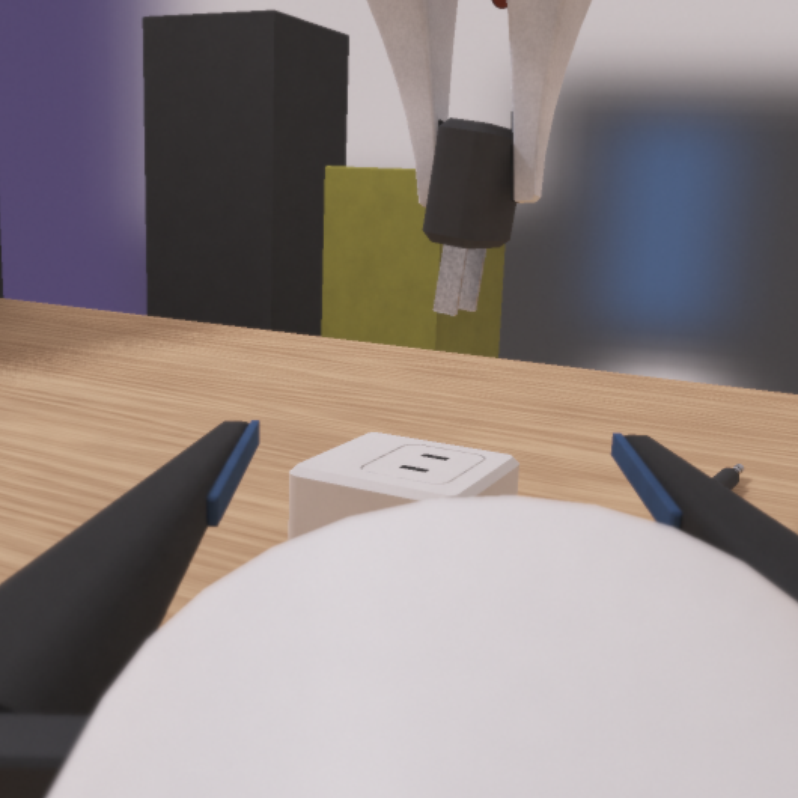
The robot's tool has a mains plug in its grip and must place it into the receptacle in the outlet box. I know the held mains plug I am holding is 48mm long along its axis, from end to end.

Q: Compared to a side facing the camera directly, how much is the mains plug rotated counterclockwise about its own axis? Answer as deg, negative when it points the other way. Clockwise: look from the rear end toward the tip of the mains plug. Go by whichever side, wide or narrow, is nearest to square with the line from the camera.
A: -22
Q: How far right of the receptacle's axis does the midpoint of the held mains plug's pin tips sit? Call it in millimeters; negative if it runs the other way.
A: 6.0
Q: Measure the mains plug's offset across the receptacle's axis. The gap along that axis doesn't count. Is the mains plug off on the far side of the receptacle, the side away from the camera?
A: Yes
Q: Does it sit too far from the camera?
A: Yes.
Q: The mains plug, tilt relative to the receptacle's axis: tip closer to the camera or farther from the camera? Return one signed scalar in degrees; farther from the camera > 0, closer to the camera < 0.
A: 2
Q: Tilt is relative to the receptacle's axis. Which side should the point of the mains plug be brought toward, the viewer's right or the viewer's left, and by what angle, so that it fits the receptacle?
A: The viewer's right, 7°
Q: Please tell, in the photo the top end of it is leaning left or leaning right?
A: right
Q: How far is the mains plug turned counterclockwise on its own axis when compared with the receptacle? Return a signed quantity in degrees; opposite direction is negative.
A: 0
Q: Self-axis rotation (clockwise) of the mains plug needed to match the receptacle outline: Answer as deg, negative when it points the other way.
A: 0
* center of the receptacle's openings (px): (424, 462)
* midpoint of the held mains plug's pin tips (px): (454, 311)
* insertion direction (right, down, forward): [-0.04, 0.98, 0.19]
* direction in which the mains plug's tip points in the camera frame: [-0.15, 0.96, 0.23]
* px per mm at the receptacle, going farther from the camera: 1.1
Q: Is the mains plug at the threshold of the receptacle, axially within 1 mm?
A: no
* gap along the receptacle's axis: 39.2 mm
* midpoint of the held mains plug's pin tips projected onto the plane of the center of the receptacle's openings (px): (447, 454)
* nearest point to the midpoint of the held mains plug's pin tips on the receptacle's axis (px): (431, 315)
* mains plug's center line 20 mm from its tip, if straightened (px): (458, 235)
